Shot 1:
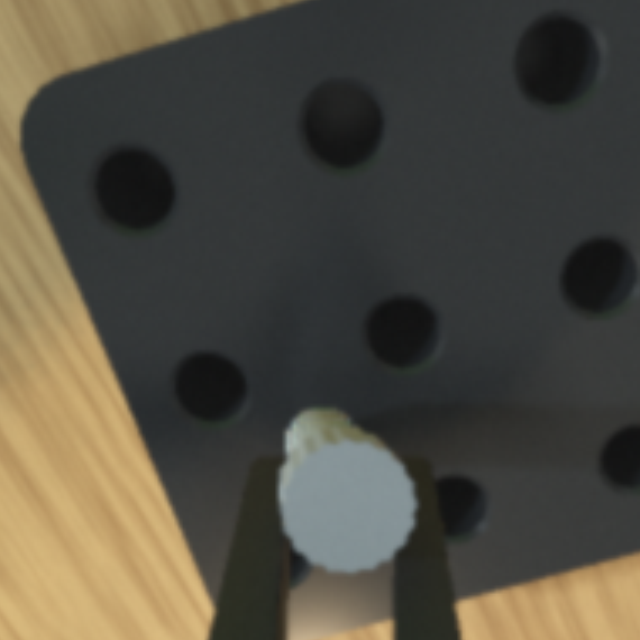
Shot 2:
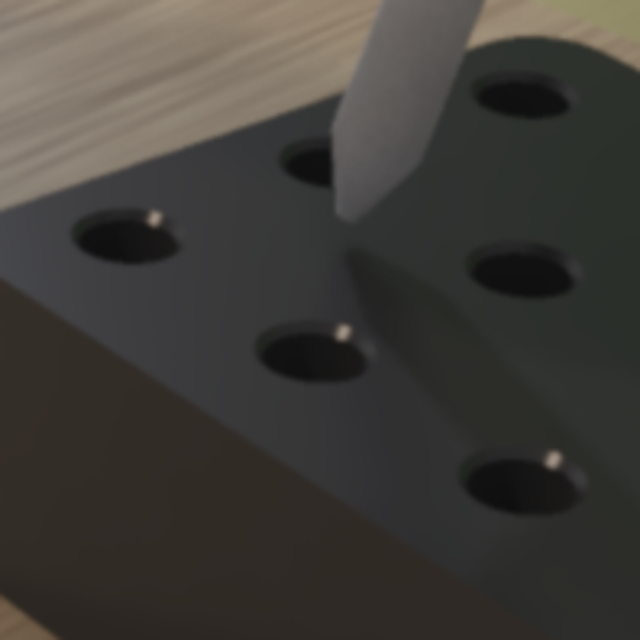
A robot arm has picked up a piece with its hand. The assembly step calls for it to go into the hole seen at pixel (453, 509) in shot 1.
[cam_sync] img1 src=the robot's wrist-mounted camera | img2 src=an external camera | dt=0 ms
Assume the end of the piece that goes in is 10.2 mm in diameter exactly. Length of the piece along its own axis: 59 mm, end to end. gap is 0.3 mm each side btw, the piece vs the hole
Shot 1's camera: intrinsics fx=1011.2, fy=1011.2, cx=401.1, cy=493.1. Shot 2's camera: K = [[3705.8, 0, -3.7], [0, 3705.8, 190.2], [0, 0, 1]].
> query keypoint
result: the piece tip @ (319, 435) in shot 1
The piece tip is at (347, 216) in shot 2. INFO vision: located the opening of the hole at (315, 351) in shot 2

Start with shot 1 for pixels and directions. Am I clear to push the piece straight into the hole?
No. Swing the piece's rear end 6° to the left and 15° further from the camera, pivoting on its tip. Shift the piece 19.6 mm to the right and 16.3 mm further from the camera. Then push it straight in.
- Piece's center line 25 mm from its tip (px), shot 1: (328, 458)
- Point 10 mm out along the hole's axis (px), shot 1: (460, 538)
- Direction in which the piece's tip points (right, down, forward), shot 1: [-0.13, -0.17, 0.98]
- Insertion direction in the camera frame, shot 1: [-0.06, -0.43, 0.90]
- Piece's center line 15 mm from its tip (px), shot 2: (395, 96)
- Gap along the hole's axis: 2.5 mm
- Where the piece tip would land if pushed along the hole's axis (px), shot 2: (346, 236)
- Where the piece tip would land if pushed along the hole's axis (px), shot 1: (319, 429)
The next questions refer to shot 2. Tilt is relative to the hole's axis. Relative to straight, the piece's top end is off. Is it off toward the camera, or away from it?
away
